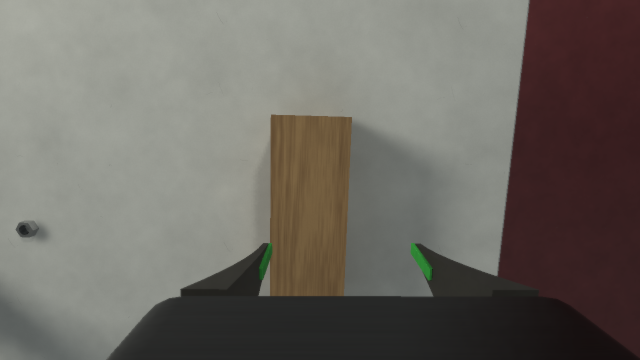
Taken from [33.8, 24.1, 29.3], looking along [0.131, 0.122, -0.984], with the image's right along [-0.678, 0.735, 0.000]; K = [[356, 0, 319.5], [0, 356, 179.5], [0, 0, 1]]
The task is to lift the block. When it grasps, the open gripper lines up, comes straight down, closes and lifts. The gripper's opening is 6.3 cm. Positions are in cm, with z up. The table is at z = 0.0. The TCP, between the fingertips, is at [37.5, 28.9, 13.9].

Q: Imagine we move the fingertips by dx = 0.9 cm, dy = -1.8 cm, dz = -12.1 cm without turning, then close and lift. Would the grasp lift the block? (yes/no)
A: yes

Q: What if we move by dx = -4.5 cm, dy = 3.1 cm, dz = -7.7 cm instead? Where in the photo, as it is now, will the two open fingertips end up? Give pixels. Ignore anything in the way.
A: [366, 187] and [462, 187]

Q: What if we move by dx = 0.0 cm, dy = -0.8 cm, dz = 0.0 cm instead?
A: [259, 236] and [398, 237]

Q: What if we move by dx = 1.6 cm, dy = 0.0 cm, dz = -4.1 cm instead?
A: [262, 241] and [372, 242]

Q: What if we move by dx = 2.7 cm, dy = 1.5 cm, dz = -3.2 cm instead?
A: [269, 277] and [381, 278]

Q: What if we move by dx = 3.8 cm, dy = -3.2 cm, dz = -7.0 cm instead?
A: [210, 218] and [307, 218]

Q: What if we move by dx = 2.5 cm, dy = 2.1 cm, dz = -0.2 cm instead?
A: [271, 312] and [403, 312]

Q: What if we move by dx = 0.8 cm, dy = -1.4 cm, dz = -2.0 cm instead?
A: [246, 227] and [370, 227]

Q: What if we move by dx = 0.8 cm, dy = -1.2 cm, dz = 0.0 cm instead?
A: [240, 244] and [379, 244]
